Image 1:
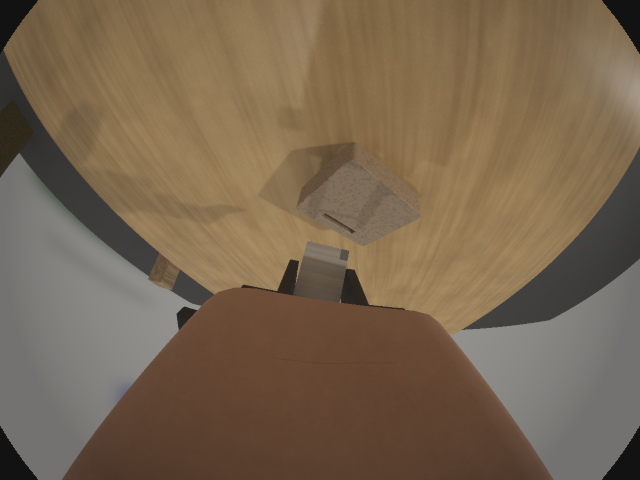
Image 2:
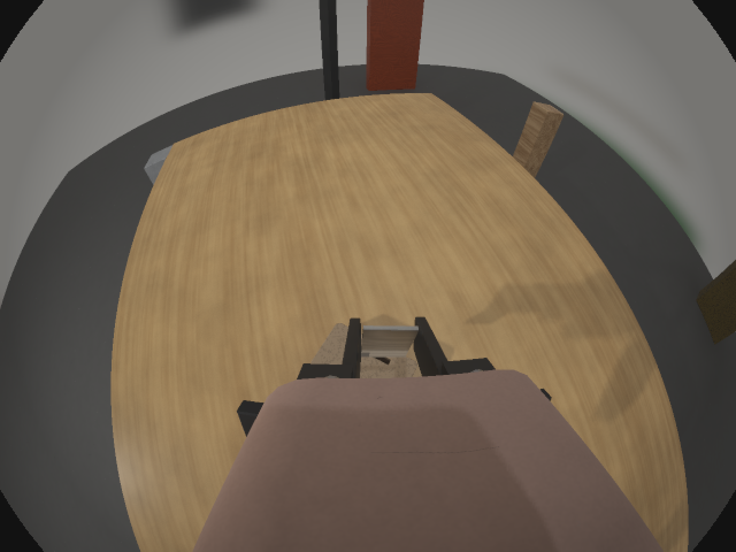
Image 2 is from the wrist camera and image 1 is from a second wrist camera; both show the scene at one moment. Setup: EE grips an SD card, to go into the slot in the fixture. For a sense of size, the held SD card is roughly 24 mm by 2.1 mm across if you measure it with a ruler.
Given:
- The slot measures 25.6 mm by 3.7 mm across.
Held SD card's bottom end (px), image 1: (328, 246)
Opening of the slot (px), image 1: (338, 224)
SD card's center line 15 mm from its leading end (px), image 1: (322, 271)
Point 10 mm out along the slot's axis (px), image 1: (337, 237)
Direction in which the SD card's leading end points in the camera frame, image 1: [0.21, -0.87, 0.44]
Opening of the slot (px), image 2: (371, 352)
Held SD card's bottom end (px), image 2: (382, 355)
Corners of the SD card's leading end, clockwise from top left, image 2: (360, 353), (404, 353), (405, 357), (360, 357)
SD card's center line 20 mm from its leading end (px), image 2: (387, 339)
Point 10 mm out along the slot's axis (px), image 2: (371, 348)
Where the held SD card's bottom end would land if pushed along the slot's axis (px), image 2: (380, 364)
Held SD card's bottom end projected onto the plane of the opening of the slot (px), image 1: (332, 215)

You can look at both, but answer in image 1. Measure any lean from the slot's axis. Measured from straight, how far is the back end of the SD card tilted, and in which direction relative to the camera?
6°, away from the camera

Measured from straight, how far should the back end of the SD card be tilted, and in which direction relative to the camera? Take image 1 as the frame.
6°, toward the camera

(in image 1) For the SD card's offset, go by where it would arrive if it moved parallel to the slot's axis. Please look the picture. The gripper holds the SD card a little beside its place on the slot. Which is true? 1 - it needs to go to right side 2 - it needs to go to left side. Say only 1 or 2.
1

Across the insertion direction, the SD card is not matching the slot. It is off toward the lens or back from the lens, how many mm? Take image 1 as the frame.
Toward the lens, 8 mm.

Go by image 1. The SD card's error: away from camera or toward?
Toward the camera.

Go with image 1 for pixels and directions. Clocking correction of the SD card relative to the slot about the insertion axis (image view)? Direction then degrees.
CW 29 deg
